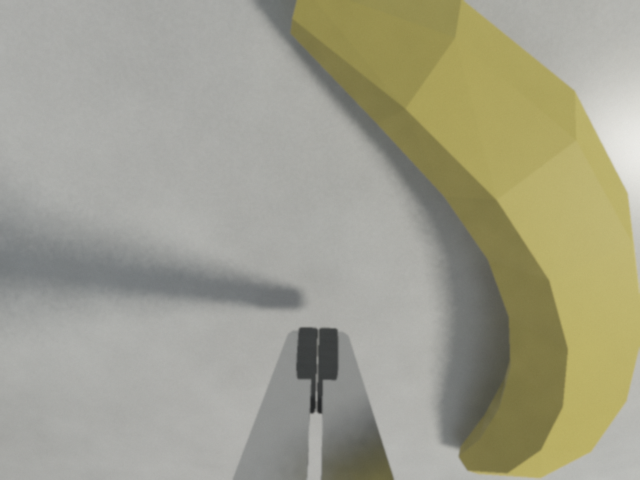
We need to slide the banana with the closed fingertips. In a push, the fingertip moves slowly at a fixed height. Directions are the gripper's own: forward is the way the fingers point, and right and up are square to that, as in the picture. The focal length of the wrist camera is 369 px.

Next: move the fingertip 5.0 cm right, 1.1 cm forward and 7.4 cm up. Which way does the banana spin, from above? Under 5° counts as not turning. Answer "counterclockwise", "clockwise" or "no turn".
clockwise

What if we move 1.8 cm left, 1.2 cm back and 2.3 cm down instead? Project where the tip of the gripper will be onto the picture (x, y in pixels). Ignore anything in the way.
(256, 412)

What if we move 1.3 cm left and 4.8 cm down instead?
(280, 411)

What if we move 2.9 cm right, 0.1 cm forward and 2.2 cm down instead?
(406, 374)

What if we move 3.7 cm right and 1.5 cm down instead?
(433, 367)

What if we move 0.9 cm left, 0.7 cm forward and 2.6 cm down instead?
(290, 361)

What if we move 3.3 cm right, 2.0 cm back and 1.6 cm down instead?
(436, 437)
